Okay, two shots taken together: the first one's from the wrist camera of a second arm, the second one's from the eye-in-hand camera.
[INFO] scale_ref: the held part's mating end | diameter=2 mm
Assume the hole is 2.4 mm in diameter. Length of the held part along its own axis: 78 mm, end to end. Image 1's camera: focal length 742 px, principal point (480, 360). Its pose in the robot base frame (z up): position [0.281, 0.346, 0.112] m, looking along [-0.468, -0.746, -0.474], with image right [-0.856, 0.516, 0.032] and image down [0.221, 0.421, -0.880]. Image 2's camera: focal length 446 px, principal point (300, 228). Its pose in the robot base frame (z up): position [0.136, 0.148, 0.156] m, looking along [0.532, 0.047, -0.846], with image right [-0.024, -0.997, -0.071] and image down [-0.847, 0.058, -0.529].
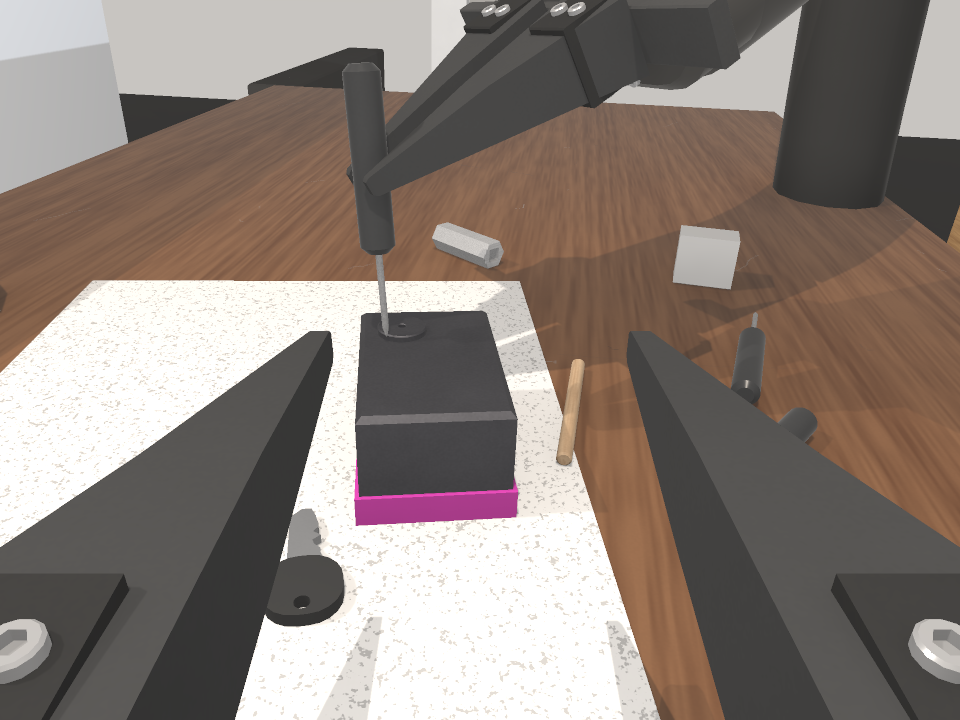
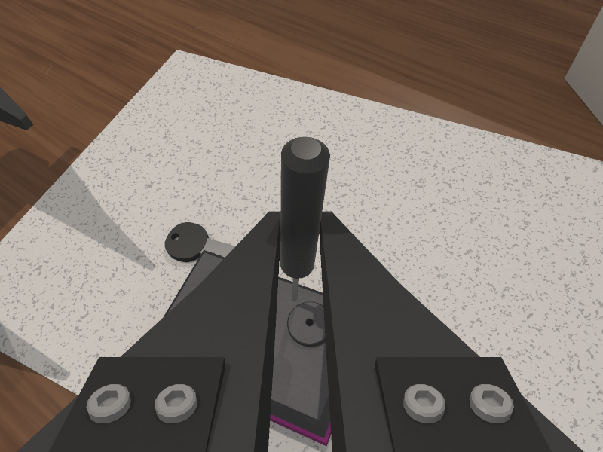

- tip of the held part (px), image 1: (386, 336)
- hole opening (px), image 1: (402, 325)
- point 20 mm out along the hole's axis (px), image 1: (400, 266)
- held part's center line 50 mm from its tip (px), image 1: (370, 169)
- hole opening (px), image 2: (309, 322)
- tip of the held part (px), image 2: (294, 301)
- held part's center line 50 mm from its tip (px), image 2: (300, 222)
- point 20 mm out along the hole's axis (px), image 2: (306, 299)
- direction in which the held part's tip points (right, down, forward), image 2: [-0.04, 0.54, 0.84]
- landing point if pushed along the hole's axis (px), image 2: (294, 302)
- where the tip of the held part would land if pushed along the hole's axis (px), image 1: (386, 336)
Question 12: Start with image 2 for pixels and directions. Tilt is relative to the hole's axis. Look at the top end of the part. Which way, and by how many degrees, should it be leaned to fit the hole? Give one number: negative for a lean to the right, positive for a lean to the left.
+7°
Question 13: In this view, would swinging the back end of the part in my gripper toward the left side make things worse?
No
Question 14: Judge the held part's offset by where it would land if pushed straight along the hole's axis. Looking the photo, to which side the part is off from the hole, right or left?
Left
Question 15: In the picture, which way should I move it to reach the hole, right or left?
right
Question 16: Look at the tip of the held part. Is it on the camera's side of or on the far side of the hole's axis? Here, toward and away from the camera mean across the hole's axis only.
far side
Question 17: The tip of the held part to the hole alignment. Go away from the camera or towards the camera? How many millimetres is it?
towards, 8.3 mm
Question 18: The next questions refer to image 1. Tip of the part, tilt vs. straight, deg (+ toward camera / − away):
6°
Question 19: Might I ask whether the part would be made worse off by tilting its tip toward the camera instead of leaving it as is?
Yes
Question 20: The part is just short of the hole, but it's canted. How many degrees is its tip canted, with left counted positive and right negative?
-3°
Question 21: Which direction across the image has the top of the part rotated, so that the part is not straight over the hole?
Left
